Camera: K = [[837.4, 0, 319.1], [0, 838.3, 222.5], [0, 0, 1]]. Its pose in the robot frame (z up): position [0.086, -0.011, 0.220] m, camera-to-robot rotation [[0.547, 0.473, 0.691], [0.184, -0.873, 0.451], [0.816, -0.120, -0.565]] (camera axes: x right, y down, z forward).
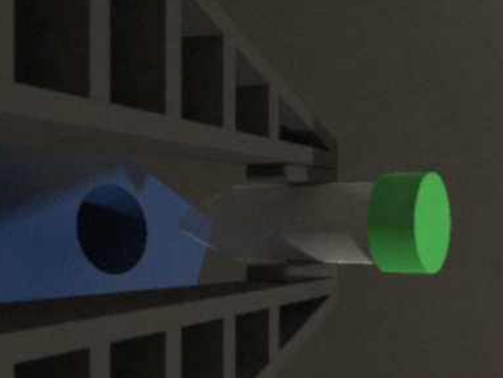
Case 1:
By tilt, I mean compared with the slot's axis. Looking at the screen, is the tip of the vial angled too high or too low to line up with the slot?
Too high
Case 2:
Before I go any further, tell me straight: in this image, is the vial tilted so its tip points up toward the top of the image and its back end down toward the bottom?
Yes
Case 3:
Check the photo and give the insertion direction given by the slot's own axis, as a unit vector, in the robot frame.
[0.00, 0.00, -1.00]
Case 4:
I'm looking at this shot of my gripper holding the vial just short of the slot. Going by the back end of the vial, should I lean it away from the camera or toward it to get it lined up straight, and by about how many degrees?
Toward the camera, 5.8°
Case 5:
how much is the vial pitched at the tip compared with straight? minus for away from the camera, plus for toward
+5.8°
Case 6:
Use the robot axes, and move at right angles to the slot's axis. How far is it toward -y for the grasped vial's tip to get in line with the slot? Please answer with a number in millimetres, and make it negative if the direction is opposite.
4
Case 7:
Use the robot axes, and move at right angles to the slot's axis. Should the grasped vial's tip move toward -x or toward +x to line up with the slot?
-x
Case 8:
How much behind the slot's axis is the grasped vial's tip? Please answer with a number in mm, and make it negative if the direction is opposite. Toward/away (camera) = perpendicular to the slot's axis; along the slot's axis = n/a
8
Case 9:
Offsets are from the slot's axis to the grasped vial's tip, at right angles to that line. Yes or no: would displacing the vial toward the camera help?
Yes
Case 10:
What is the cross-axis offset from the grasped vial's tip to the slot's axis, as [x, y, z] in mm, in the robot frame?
[-7.0, -3.8, 0.0]
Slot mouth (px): (113, 229)
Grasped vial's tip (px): (183, 222)
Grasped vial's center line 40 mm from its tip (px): (398, 222)
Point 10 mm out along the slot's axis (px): (154, 222)
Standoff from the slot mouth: 9 mm
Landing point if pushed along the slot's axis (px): (147, 228)
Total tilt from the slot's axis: 9.6 deg
